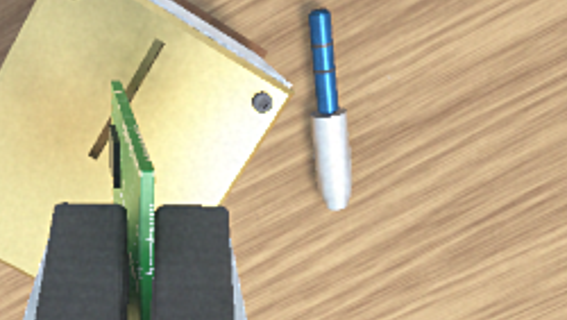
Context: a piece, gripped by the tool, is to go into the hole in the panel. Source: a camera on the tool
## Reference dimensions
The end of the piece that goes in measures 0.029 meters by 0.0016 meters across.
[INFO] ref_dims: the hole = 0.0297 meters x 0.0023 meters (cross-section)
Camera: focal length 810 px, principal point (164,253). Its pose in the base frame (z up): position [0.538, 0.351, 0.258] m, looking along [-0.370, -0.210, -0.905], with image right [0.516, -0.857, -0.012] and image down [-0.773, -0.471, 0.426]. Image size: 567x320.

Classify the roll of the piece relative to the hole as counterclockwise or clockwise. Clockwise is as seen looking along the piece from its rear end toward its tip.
counterclockwise

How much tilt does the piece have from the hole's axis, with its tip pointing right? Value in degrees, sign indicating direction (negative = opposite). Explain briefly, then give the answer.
Tip at (116,167)
30 mm back along its center line: (132,233)
If it were straight, that would be at (111,224)
The difference has a component of 20.7 px right
At about 7.45 px/mm, that's 20.7 / 7.45 = 2.8 mm
Its rear end leans asin(2.8 / 30) = 5° that way, so its tip points left
=> -5

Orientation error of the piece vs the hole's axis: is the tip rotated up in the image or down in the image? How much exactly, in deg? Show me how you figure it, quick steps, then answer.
Tip at (116,167)
30 mm back along its center line: (132,233)
If it were straight, that would be at (111,224)
The difference has a component of 9.7 px down in the image
At about 7.05 px/mm, that's 9.7 / 7.05 = 1.4 mm
Its rear end leans asin(1.4 / 30) = 3° that way, so its tip points up in the image
=> up, 3°

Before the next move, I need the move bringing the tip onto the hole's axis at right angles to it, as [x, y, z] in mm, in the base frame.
[3.3, 0.7, -0.3]

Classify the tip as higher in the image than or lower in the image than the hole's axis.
lower

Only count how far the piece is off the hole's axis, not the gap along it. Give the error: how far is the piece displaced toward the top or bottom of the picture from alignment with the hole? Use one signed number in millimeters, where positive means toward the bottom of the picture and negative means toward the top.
+3.2 mm

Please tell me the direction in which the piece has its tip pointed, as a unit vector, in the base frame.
[-0.10, 0.10, -0.99]

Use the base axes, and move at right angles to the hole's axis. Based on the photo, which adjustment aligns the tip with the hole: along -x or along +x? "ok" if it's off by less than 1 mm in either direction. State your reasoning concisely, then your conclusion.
Move right ≈ 1.1 mm, along [0.51, -0.86, -0.05]
Move down in the image ≈ -3.2 mm, along [-0.85, -0.52, 0.08]
x: 1.1 × 0.51 + -3.2 × -0.85 = 3.3 mm
=> +x
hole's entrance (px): (125,100)
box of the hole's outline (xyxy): [87, 37, 165, 160]
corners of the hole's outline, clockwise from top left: (155,37), (165,43), (96,160), (87,155)
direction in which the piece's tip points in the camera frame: [-0.13, -0.39, 0.91]

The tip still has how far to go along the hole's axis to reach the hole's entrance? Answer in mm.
Unclear when looking along the axis: probably 36 to 55 mm. A side view would help.
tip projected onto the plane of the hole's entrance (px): (120,115)
